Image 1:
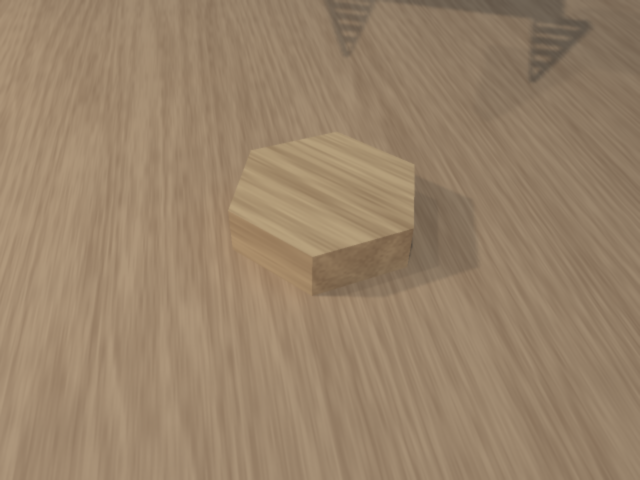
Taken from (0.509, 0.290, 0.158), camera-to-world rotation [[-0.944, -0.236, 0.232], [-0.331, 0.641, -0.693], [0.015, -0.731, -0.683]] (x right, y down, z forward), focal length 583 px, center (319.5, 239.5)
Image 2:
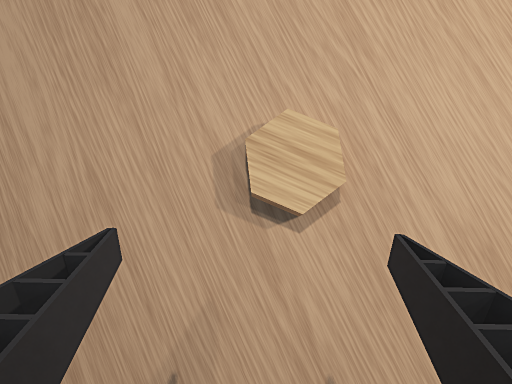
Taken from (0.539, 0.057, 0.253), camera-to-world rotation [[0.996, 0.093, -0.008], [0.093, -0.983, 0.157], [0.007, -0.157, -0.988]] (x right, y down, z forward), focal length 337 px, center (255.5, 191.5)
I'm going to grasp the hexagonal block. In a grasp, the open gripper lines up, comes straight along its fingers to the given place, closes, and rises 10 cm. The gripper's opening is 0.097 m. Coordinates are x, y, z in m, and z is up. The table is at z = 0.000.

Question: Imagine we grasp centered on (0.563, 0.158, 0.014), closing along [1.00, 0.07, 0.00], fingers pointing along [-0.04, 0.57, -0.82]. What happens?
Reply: It slips out as the fingers close.
